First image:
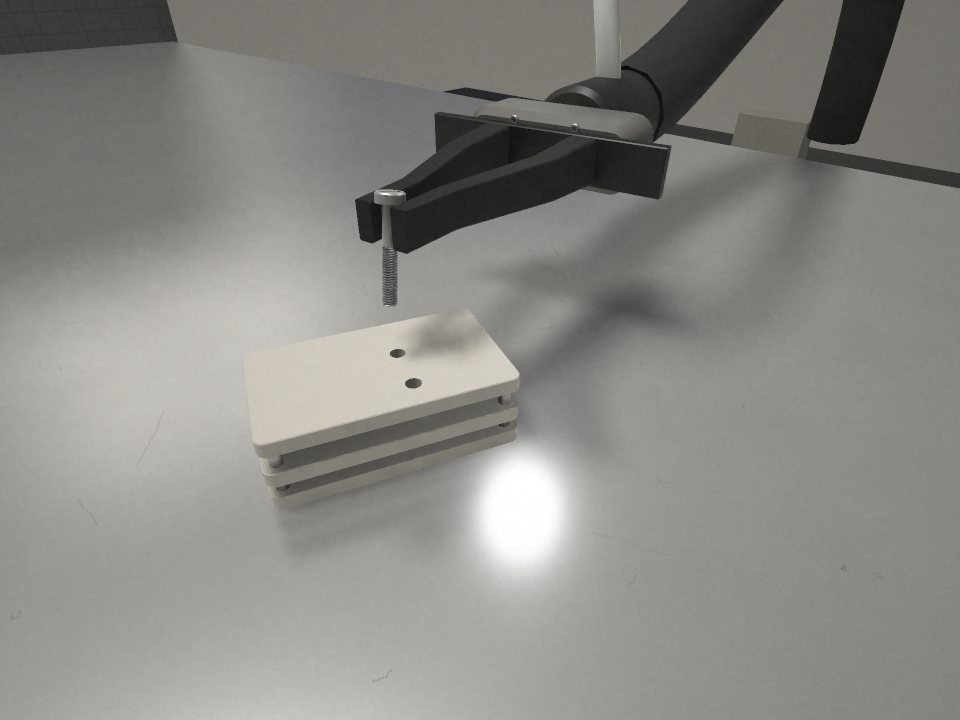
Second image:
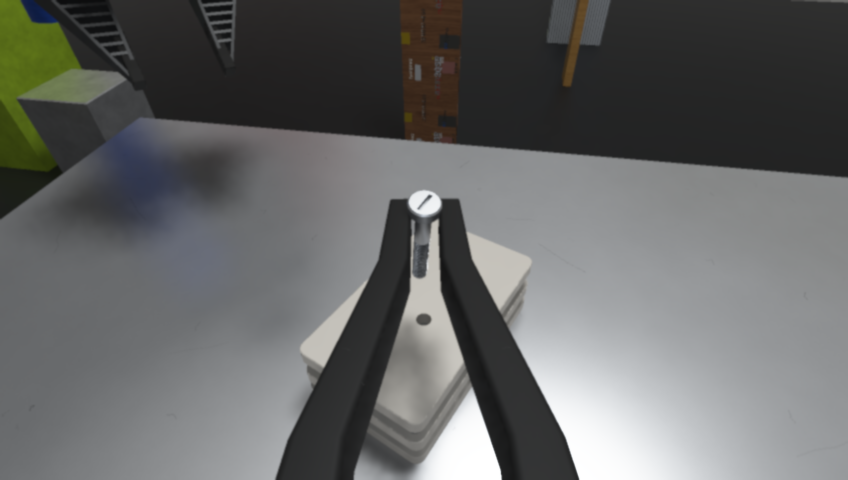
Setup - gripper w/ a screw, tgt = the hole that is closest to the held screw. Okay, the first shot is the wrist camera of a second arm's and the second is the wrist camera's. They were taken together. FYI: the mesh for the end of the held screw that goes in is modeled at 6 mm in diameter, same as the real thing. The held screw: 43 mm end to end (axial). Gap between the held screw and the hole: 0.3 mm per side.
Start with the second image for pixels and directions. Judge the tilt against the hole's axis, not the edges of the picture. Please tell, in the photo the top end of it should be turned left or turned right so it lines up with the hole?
left
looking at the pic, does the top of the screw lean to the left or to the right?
right
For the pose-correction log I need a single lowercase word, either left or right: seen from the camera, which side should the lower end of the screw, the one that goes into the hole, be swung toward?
right
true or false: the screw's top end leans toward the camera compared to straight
true
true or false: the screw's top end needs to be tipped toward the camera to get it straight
false
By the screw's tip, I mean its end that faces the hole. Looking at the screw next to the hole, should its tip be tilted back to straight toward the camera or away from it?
Its tip should be tilted back toward the camera.
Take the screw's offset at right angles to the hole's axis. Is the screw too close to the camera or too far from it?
Too far
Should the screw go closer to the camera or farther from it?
Closer
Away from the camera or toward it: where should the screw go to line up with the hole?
Toward it
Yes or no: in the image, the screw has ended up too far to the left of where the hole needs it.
Yes
